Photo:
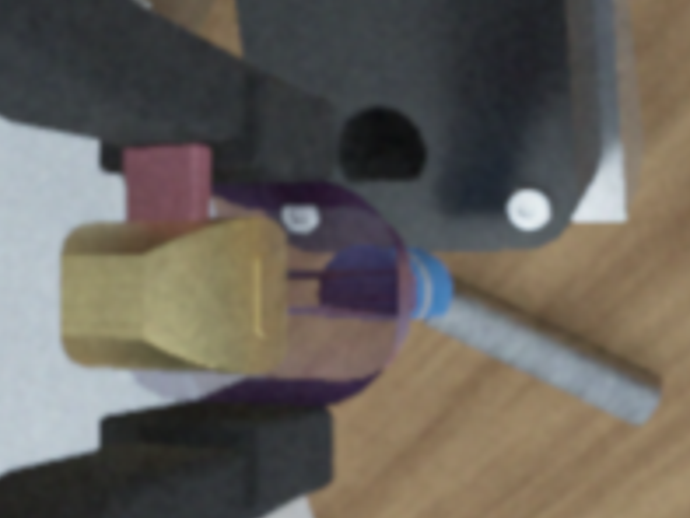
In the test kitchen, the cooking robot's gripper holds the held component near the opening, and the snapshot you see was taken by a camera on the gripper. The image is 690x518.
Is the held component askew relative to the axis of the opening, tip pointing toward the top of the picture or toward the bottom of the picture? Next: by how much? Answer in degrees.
Down, 19°
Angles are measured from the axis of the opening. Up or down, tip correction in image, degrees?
Up 19°
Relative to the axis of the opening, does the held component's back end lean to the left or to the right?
Left
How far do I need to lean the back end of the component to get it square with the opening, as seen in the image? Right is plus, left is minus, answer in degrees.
3°
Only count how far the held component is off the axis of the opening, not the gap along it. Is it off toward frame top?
No
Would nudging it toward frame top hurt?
No
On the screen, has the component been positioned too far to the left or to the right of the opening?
It has been positioned too far to the right.
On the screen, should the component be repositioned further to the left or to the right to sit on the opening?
It should be repositioned further to the left.
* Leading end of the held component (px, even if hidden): (411, 291)
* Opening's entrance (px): (380, 152)
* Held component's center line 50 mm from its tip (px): (220, 294)
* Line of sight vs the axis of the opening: 22°
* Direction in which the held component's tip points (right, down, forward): [0.44, 0.00, 0.90]
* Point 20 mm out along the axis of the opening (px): (326, 197)
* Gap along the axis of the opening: 15.9 mm
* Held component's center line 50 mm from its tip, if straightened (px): (239, 504)
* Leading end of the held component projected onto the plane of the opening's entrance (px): (446, 247)
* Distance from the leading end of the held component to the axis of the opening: 14.2 mm
